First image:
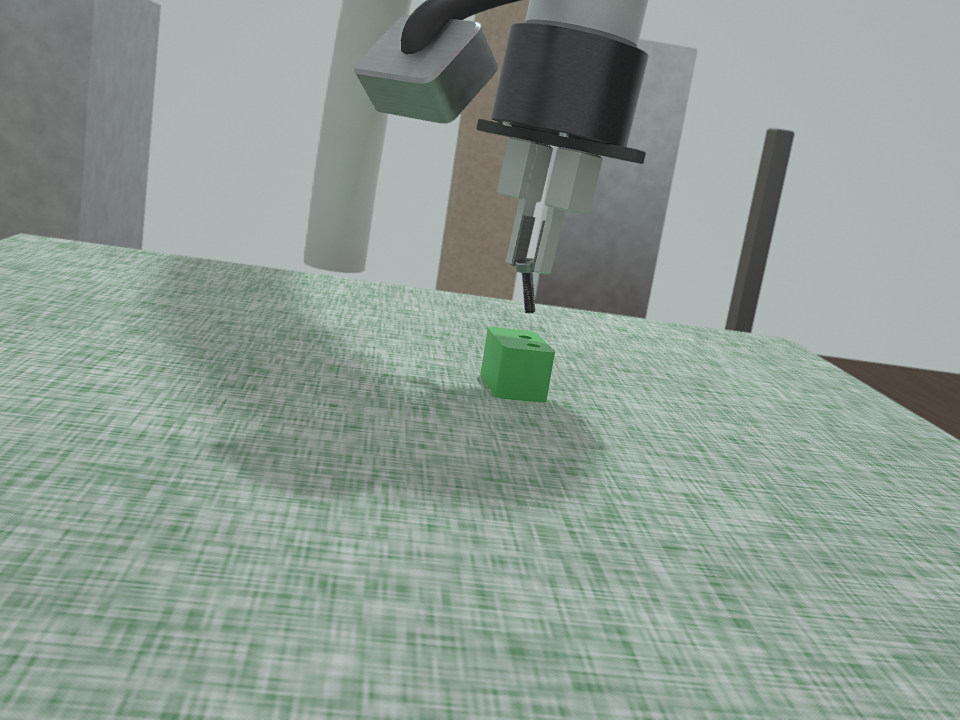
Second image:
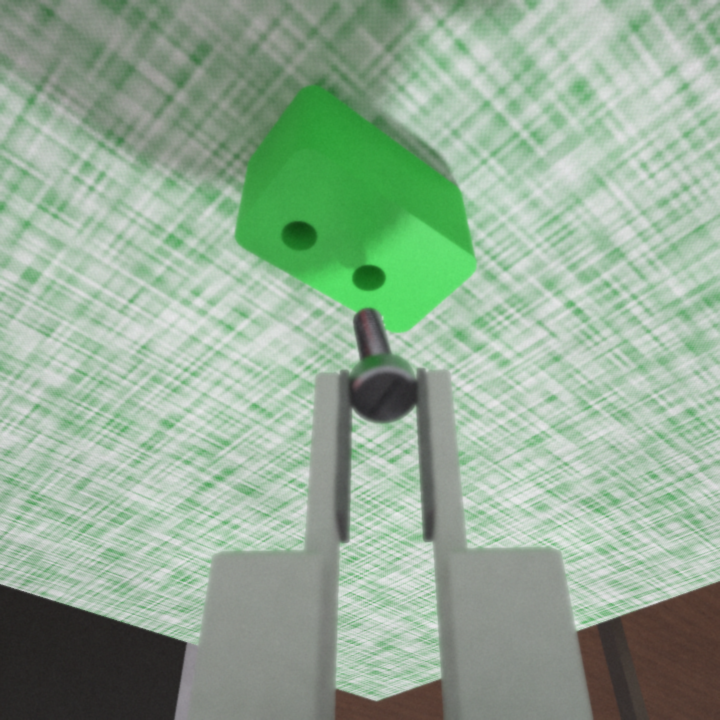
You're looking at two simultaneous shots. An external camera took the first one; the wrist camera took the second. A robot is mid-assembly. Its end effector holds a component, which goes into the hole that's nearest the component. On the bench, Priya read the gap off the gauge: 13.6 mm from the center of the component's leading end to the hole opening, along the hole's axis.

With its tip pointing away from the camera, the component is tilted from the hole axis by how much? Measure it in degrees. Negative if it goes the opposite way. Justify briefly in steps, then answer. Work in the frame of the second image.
Tip at (367, 319)
20 mm back along its center line: (379, 373)
If it were straight, that would be at (369, 396)
The difference has a component of 19.4 px nearer to the camera
At about 3.79 px/mm, that's 19.4 / 3.79 = 5.1 mm
Its back end leans asin(5.1 / 20) = 15° that way, so its tip points further from the camera
Final answer: 15
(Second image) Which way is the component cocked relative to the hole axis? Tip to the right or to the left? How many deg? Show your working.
Tip at (367, 319)
20 mm back along its center line: (379, 373)
If it were straight, that would be at (369, 396)
The difference has a component of 10.4 px to the right
At about 5.69 px/mm, that's 10.4 / 5.69 = 1.8 mm
Its back end leans asin(1.8 / 20) = 5° that way, so its tip points to the left
Final answer: left, 5°
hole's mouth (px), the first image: (525, 337)
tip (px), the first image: (529, 312)
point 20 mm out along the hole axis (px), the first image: (531, 299)
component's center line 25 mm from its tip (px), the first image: (526, 265)
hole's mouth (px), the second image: (368, 278)
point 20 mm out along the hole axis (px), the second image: (371, 344)
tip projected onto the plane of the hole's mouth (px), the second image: (366, 276)
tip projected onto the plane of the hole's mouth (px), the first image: (525, 337)
